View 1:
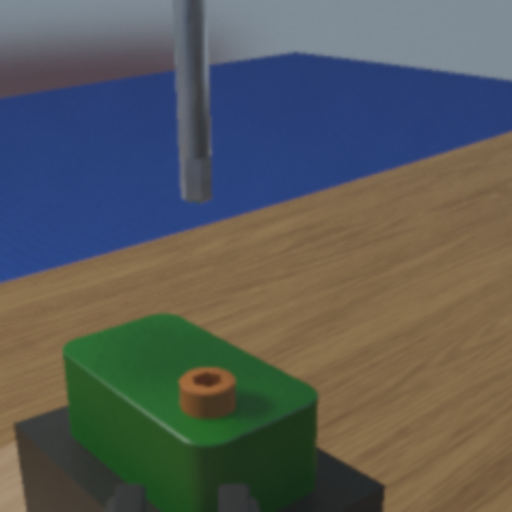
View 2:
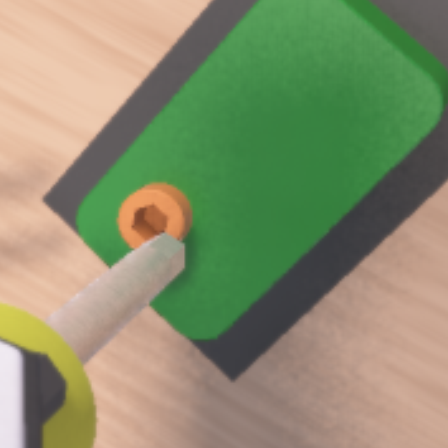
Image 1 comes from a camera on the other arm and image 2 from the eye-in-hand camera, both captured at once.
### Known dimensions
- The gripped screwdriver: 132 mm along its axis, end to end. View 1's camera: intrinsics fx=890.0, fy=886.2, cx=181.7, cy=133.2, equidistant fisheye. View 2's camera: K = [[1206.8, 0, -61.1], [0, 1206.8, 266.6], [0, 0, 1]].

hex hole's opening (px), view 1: (207, 379)
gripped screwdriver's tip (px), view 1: (196, 199)
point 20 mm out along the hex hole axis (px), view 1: (204, 296)
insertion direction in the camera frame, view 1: [0.04, 0.97, 0.22]
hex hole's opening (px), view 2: (150, 222)
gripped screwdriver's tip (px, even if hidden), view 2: (165, 254)
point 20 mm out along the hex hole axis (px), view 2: (116, 247)
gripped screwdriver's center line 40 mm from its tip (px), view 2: (77, 331)
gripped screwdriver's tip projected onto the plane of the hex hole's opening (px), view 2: (222, 205)
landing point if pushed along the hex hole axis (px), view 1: (202, 352)
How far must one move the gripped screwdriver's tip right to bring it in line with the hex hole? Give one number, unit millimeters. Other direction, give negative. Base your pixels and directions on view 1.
1.0
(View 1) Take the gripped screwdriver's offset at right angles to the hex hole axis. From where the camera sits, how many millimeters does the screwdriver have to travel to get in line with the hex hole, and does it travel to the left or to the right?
1.0 mm, to the right
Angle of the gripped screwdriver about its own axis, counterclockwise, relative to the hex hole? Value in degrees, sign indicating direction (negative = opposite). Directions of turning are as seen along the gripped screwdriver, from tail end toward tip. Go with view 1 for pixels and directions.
11
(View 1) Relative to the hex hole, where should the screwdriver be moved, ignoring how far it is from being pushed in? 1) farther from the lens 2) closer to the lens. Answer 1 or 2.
2
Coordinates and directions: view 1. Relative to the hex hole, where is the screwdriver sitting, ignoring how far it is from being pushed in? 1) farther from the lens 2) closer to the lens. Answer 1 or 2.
1
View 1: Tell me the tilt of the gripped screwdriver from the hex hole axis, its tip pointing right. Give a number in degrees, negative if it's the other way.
0
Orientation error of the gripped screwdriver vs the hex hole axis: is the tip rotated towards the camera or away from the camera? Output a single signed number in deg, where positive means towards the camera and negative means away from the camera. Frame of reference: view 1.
0
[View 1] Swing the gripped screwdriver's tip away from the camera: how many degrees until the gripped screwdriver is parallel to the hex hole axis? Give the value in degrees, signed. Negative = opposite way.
0
